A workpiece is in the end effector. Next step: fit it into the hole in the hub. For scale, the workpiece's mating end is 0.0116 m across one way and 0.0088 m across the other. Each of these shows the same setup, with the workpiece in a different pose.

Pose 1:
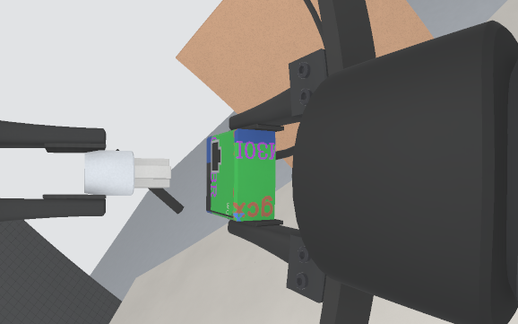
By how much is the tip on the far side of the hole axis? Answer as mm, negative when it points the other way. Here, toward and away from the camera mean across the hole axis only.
0.3
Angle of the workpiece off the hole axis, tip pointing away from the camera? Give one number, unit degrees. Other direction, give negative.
0
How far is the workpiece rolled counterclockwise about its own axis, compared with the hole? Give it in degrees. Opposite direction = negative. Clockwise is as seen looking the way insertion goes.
6
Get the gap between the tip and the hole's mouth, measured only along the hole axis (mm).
21.1

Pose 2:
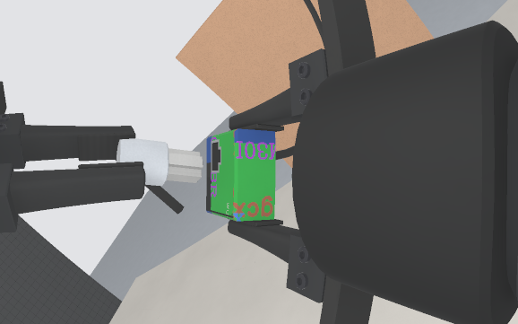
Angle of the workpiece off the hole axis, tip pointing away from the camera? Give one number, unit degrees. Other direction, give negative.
0
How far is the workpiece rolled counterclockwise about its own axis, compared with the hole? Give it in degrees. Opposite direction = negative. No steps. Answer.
24
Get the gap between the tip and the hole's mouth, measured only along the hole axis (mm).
7.7

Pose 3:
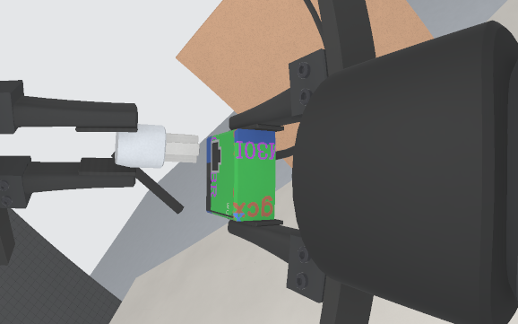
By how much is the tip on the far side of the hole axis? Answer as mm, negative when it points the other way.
3.8
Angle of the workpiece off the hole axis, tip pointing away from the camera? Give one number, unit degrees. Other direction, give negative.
0
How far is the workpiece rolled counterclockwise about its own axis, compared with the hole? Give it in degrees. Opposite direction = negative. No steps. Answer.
-9
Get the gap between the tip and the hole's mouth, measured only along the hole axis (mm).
7.9

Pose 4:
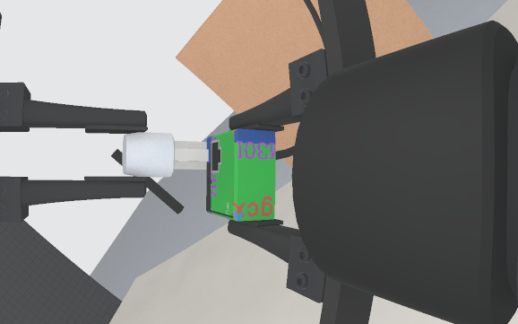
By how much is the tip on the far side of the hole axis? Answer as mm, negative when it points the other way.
0.0
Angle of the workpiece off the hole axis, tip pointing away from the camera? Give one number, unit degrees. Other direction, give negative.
0
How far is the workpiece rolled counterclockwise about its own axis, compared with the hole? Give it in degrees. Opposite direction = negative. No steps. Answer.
0
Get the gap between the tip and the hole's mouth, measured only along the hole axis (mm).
5.1

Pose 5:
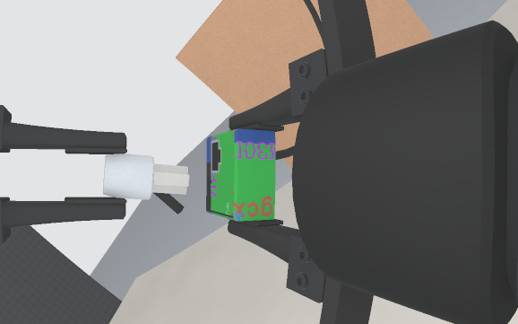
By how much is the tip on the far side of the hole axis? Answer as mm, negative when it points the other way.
0.4
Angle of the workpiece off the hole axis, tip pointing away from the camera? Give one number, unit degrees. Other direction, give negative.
-3
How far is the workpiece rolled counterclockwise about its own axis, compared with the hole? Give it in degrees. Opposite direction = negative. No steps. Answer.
0
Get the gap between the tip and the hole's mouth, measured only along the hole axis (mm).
13.1

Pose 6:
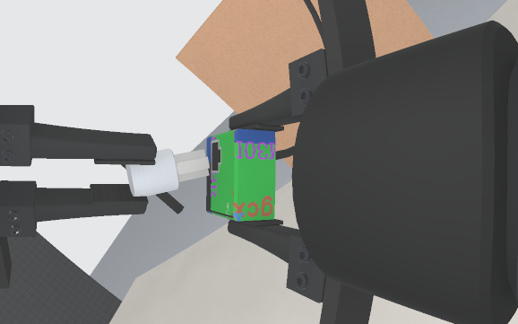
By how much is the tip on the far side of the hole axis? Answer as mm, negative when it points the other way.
5.9
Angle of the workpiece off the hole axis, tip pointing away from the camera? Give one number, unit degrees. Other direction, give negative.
1
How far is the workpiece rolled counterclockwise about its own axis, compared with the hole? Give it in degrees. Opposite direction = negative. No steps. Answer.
-1
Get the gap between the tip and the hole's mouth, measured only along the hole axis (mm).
2.6

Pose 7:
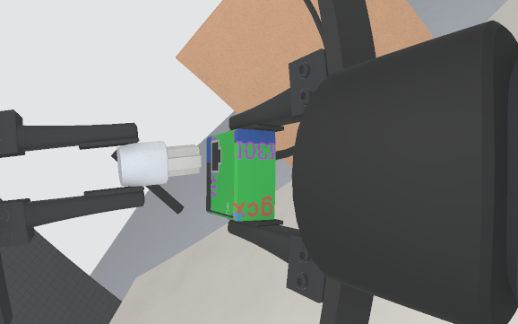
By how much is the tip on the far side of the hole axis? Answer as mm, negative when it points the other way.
4.5
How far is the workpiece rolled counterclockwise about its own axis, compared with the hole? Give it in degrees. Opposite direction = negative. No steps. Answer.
-15
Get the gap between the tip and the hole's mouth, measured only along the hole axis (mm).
6.7

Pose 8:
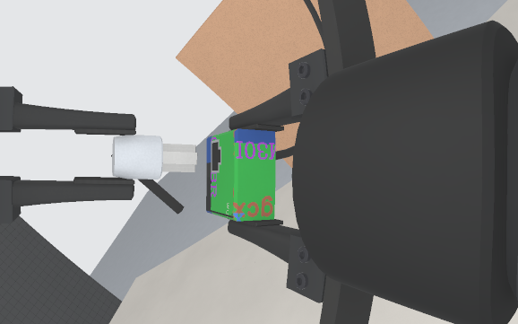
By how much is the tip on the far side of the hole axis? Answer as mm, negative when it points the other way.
2.2
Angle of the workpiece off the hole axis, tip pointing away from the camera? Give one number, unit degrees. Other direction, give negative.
-1
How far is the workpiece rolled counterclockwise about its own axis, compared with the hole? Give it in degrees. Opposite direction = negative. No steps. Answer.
-2
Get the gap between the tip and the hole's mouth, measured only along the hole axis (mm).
9.3
